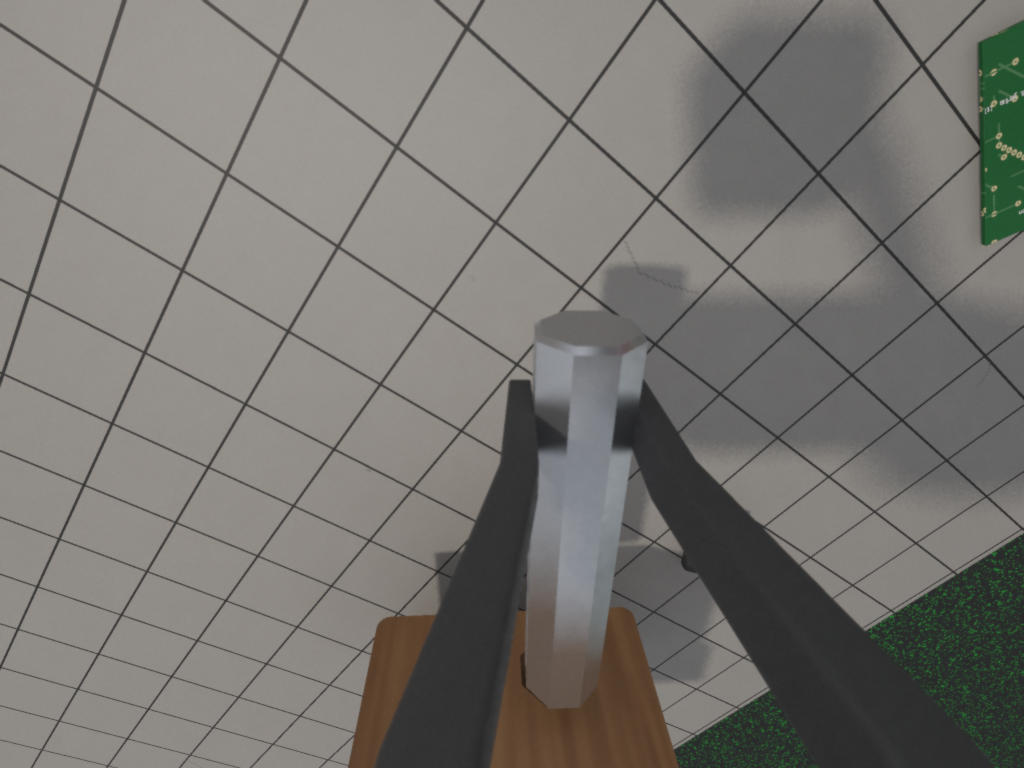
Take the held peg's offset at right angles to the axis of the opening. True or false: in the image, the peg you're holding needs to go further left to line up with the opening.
True
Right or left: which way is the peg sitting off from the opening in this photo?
right
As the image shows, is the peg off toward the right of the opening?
Yes
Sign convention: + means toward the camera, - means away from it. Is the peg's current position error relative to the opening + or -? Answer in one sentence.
The error is +.
